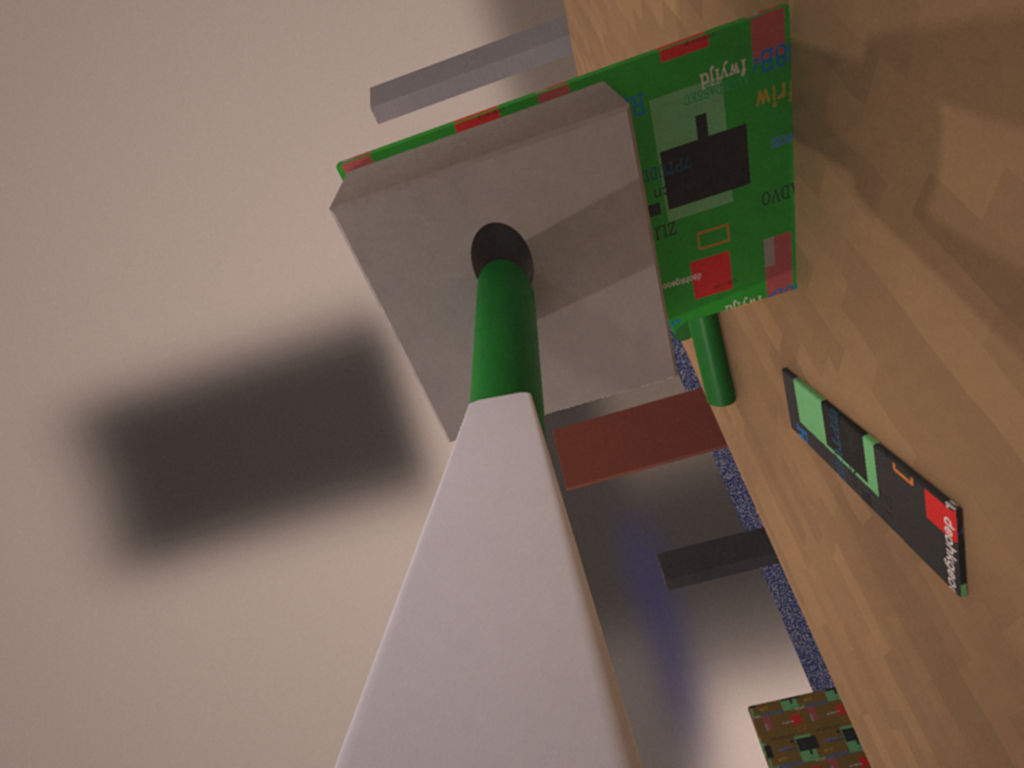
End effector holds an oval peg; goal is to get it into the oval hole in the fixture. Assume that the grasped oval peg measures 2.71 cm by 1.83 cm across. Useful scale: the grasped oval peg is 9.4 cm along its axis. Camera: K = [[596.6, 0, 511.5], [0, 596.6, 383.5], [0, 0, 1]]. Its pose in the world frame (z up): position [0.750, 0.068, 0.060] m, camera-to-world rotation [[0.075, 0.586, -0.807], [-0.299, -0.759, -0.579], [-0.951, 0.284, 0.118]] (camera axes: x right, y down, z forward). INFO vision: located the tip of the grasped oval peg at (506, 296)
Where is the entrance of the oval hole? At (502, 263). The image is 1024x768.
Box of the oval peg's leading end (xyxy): [476, 259, 535, 331]
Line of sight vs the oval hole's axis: 25°
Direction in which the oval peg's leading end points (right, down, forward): [-0.01, -0.63, 0.77]
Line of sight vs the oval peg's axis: 31°
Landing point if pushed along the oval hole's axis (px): (506, 295)
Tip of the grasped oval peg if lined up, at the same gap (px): (502, 264)

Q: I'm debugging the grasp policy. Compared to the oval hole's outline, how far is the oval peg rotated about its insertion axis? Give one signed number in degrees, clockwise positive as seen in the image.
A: 4°

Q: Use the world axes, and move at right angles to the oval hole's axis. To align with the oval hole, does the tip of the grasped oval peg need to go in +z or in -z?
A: -z

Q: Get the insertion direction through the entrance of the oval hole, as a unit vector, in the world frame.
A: [-1.00, 0.00, 0.00]

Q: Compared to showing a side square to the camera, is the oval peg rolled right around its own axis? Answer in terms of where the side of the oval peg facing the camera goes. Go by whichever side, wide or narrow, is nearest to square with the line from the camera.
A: No

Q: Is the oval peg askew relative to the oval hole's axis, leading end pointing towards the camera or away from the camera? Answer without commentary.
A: Towards

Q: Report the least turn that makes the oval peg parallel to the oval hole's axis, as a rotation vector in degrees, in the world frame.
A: [0, 4, 2]

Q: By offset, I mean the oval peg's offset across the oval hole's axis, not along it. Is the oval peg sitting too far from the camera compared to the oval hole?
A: Yes
